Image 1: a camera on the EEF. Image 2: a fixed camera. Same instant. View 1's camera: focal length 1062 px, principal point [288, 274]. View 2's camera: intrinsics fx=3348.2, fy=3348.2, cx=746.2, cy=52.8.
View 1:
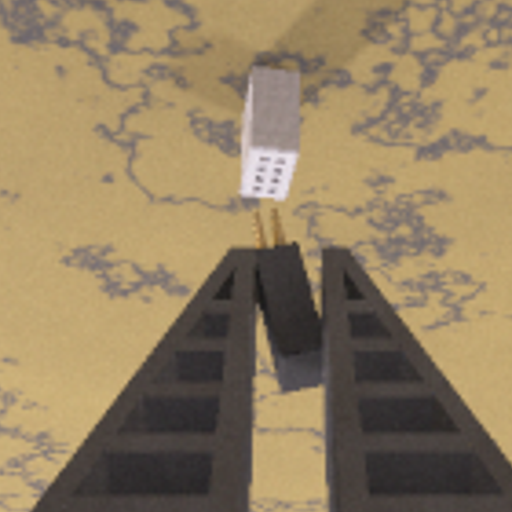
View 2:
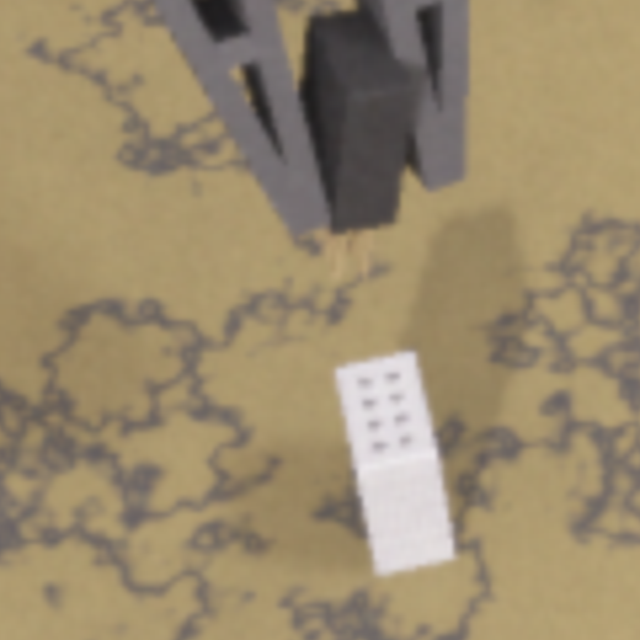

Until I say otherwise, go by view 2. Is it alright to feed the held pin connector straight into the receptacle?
Not yet. Tilt the held pin connector's back end 13 deg left and 3 deg toward the camera, pivoting on its tip. Roll it 10 deg clockwise, as seen from its back end. Move the held pin connector 2 mm right and 8 mm toward the camera. Then slide it straight in.
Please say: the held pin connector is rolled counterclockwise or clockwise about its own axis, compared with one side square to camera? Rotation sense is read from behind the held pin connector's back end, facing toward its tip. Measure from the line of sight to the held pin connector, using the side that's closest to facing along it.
counterclockwise
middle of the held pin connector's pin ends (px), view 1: [265, 226]
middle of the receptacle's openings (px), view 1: [268, 175]
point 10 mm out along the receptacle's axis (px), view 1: [267, 228]
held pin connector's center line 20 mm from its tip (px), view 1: [297, 348]
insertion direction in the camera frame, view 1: [0.01, -0.85, 0.53]
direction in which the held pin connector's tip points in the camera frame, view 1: [-0.22, -0.83, 0.52]
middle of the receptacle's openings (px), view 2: [385, 408]
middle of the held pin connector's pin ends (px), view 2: [336, 245]
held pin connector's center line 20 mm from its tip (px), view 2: [357, 81]
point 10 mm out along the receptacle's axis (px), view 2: [372, 340]
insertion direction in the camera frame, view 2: [0.04, 0.69, 0.72]
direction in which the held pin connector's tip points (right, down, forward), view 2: [-0.17, 0.75, 0.64]
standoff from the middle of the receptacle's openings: 15 mm
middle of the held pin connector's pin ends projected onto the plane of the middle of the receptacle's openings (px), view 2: [356, 349]
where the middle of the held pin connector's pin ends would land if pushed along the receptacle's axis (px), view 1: [267, 143]
